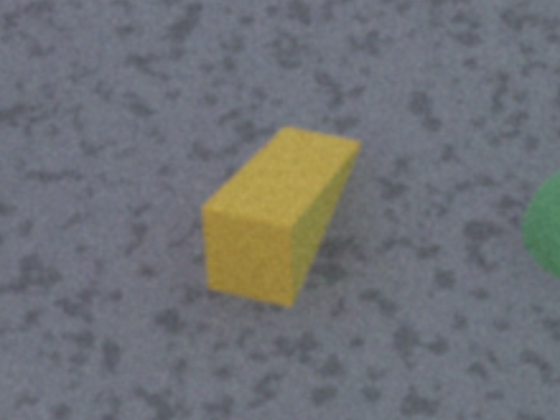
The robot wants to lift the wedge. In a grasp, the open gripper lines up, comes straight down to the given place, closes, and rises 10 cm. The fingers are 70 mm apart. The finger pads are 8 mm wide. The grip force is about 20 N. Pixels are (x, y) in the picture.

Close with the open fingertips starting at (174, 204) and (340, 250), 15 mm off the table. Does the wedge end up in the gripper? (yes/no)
yes
